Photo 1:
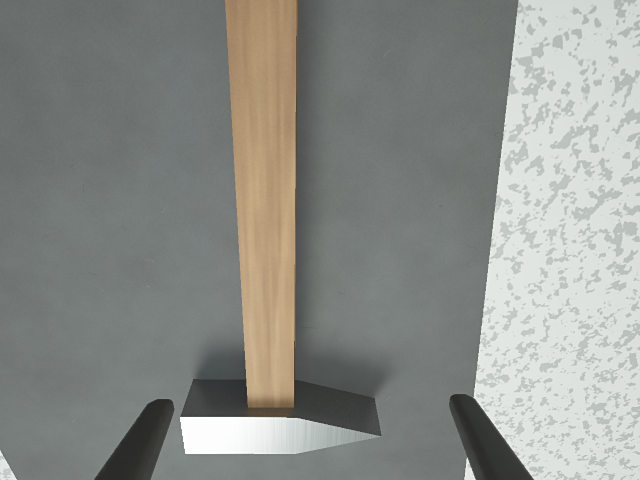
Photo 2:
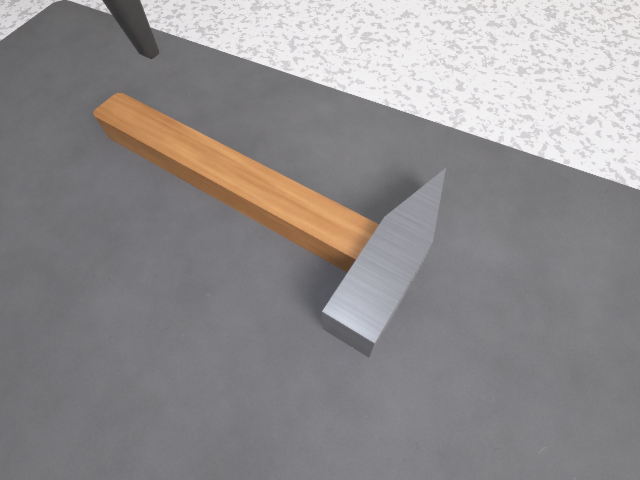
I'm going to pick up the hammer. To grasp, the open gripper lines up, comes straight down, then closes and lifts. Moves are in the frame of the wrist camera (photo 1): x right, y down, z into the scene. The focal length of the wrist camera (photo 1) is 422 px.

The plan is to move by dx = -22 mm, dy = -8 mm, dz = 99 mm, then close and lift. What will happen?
It swings in the fingers, since they grip too far from its center of mass.
